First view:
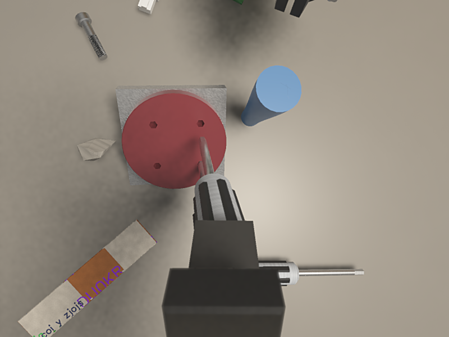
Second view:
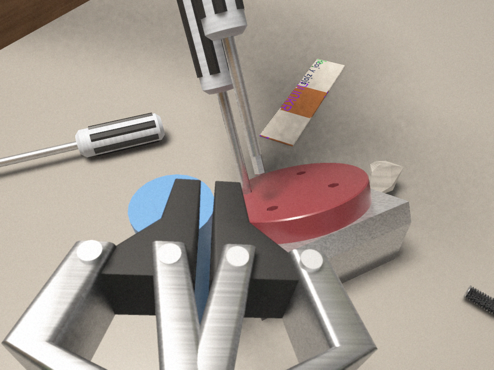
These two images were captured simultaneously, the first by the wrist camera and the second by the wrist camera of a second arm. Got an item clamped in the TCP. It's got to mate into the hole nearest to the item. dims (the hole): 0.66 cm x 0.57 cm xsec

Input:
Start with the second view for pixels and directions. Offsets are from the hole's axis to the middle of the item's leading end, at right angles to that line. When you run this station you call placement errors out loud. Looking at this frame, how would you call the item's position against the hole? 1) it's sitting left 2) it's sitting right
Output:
1

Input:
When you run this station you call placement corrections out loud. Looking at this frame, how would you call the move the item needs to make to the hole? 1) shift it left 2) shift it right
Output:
2

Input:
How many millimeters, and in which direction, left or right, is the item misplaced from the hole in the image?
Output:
2 mm, left

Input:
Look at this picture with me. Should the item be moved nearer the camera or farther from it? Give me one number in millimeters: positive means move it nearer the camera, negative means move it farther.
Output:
+6 mm

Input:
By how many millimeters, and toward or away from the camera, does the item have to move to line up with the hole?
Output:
6 mm toward the camera.

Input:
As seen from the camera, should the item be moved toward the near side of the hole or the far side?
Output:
near
